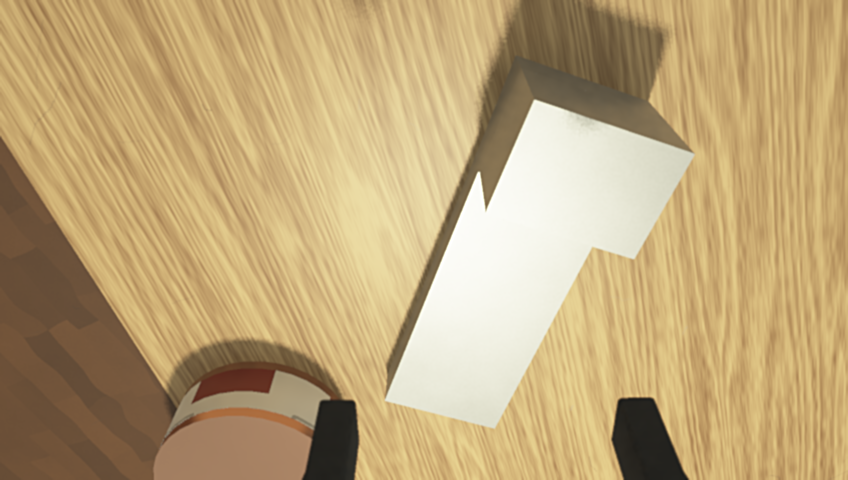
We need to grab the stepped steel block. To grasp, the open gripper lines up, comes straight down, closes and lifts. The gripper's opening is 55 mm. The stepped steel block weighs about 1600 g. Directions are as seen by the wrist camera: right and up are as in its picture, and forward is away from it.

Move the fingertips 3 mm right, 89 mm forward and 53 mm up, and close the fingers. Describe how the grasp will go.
A finger hits the stepped steel block on the way in.

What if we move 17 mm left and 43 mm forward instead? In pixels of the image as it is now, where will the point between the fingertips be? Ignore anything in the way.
(410, 378)

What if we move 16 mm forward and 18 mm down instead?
(479, 477)

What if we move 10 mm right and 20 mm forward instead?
(517, 397)
